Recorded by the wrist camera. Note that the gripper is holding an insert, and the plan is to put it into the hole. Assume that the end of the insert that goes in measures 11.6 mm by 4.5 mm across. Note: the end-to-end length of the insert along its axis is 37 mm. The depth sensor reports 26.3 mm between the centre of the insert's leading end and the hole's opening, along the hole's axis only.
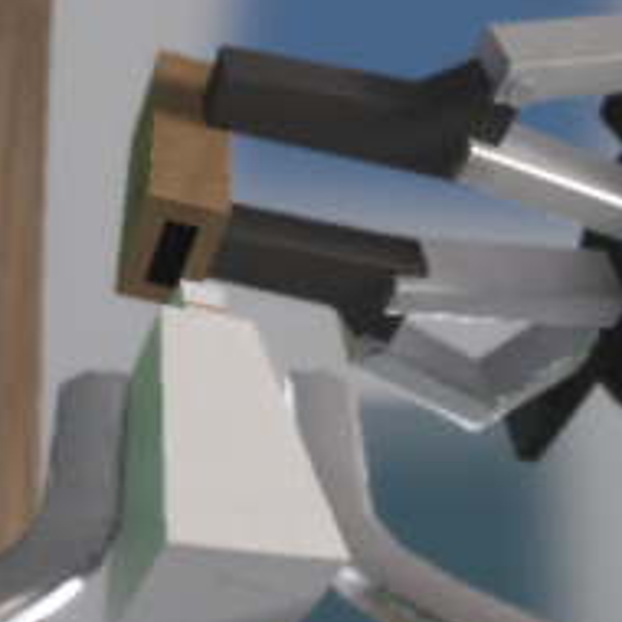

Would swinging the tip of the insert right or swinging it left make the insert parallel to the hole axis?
right
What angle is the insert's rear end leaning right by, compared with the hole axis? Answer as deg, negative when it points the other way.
5
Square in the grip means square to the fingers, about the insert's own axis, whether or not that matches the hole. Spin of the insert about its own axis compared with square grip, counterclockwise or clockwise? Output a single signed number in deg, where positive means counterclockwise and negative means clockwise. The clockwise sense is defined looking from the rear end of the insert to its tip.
-20
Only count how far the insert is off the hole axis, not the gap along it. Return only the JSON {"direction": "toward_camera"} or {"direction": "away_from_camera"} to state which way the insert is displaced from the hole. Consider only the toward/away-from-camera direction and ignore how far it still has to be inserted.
{"direction": "toward_camera"}
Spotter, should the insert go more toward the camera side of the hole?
No
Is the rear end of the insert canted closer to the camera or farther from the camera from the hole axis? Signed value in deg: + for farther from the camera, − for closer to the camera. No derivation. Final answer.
0
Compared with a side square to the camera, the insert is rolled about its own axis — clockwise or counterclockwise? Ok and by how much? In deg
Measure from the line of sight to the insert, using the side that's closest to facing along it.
23 degrees clockwise
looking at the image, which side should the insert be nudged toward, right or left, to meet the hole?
left
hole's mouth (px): (171, 255)
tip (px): (183, 319)
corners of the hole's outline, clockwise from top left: (165, 219), (200, 227), (176, 289), (143, 282)
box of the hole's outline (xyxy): [143, 219, 200, 289]
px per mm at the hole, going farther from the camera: 5.5
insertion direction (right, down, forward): [0.00, -0.54, 0.84]
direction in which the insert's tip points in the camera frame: [-0.10, -0.53, 0.84]
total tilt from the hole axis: 5 degrees
